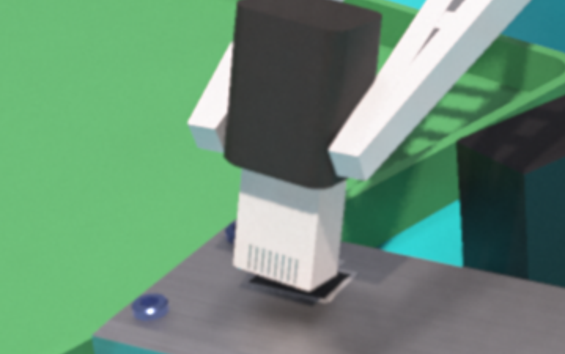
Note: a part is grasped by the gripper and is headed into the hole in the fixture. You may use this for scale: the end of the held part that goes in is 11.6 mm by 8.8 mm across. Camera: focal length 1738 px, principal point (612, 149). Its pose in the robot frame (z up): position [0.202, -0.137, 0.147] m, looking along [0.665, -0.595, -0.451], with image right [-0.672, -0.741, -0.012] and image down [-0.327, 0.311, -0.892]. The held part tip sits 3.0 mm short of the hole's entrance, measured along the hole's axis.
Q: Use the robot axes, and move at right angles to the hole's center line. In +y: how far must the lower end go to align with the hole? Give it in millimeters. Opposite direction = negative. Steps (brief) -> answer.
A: Move right ≈ 1.8 mm, along [-0.50, -0.87, 0.00]
Move away from the camera ≈ 2.9 mm, along [0.87, -0.50, 0.00]
y: 1.8 × -0.87 + 2.9 × -0.5 = -3.0 mm
Answer: -3.0
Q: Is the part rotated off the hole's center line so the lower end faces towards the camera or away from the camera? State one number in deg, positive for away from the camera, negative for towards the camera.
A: -5
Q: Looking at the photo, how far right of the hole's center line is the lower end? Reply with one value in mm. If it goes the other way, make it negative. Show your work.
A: Lower end at (285, 271), hole at (299, 278)
Gap along the axis ≈ 3.0 mm
Pushed straight in, it lands at (287, 291)
Its miss has a component of 13.6 px left
Scale that way ≈ 7.68 px/mm
Offset = 13.6 / 7.68 = 1.8 mm
Answer: -1.8
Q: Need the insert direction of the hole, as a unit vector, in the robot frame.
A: [0.00, 0.00, -1.00]
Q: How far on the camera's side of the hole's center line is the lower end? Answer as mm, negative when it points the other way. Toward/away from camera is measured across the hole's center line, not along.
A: 2.9
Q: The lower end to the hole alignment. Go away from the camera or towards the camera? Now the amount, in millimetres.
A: 2.9 mm away
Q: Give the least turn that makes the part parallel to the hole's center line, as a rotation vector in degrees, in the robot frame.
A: [-12, 1, 0]
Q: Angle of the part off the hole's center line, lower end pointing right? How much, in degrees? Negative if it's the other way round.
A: -11
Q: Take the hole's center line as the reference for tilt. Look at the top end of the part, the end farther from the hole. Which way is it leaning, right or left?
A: Right
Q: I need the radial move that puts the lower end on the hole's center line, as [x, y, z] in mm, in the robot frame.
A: [1.6, -3.0, 0.0]
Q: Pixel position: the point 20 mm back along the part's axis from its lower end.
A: (298, 128)
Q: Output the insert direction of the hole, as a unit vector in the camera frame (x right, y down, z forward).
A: [0.01, 0.89, 0.45]
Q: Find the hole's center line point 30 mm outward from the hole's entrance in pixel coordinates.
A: (277, 73)
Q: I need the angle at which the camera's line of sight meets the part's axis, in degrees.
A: 66
